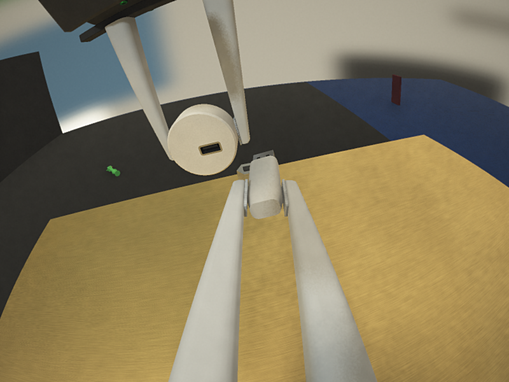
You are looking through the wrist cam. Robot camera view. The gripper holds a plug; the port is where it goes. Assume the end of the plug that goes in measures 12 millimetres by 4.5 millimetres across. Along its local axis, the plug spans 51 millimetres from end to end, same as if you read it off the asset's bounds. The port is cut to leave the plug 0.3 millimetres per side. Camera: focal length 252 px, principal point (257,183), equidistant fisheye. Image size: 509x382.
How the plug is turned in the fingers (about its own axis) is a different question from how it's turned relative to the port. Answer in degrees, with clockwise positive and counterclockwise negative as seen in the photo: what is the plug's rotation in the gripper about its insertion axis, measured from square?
-18°
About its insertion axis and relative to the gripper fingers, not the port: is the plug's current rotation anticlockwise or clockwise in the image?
anticlockwise
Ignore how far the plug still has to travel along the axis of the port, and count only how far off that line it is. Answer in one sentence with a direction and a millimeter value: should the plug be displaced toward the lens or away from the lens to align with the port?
It should be displaced 6.6 mm away from the lens.
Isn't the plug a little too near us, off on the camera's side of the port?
Yes
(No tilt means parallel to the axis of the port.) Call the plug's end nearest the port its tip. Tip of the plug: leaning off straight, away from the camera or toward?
Away
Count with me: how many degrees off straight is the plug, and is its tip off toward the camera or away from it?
4 degrees, away from the camera.
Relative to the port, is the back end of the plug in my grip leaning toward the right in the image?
No
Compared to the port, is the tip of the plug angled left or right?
Right.
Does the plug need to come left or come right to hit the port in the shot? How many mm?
Left, 32.8 mm
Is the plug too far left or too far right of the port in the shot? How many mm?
Right, 32.8 mm
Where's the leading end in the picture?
(264,155)
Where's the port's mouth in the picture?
(210,148)
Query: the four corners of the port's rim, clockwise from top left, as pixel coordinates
(199,147), (218,143), (221,150), (202,154)
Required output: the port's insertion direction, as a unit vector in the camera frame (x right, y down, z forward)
[0.00, -0.58, 0.81]
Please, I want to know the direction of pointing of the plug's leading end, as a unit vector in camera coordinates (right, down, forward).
[0.01, -0.53, 0.85]
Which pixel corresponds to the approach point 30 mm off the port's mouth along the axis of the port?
(201,175)
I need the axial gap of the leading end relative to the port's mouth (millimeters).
11.5
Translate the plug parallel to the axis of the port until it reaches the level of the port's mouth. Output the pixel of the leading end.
(263,146)
